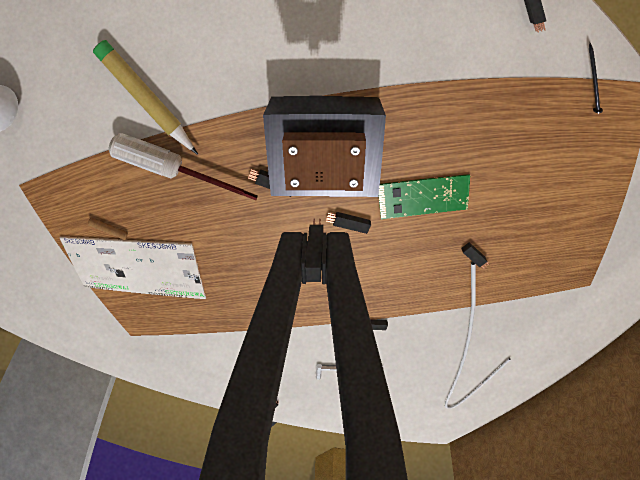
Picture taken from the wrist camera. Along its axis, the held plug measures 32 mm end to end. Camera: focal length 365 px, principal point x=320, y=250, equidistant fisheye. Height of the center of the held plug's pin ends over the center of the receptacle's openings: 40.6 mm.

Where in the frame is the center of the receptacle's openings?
x=319, y=176
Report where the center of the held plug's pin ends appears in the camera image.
x=317, y=223
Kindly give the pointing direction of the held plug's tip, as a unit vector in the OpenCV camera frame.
[0.04, -0.68, 0.73]
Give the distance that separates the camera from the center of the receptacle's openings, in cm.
20.0 cm
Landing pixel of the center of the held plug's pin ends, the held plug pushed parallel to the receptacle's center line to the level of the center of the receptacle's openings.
x=319, y=177
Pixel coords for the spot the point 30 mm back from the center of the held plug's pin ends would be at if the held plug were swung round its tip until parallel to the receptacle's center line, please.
x=314, y=270
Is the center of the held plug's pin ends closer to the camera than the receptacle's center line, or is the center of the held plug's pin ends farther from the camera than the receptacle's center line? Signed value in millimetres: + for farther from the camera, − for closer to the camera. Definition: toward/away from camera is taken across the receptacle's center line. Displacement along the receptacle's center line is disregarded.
0.6
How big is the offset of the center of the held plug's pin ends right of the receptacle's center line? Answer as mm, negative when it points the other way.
0.2
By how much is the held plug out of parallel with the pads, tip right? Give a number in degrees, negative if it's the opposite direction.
1.1
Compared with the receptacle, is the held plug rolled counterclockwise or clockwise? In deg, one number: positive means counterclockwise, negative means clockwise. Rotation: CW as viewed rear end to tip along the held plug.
0.0
